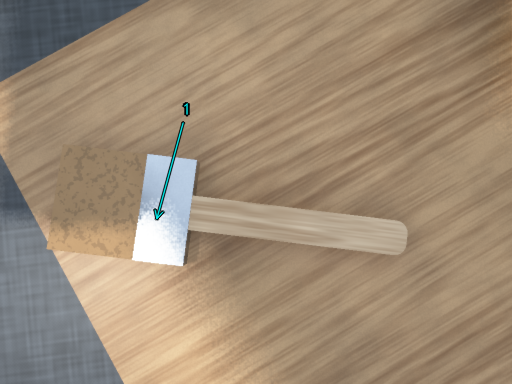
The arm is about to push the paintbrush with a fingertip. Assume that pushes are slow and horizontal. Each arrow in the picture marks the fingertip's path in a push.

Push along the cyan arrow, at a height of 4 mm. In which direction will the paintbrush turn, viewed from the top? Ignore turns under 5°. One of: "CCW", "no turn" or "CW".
CCW

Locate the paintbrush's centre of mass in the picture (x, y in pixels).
[189, 212]
